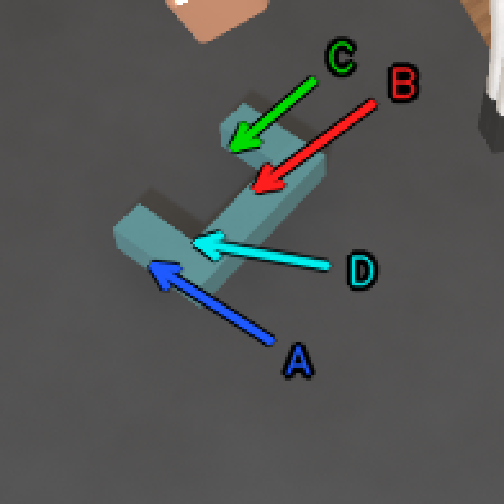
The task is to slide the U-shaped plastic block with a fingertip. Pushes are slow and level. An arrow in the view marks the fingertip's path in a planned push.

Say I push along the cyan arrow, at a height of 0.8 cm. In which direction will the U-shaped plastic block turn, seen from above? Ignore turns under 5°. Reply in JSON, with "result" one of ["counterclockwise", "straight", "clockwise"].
{"result": "clockwise"}
